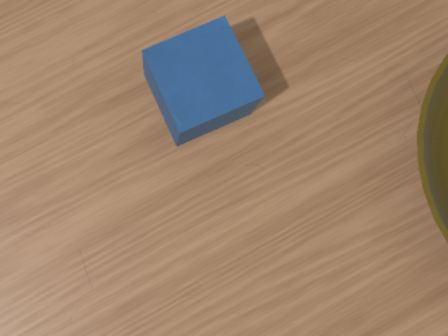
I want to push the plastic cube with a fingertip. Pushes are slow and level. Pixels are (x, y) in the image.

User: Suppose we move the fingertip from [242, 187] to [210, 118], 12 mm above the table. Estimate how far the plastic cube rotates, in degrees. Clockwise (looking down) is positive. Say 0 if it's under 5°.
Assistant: 0
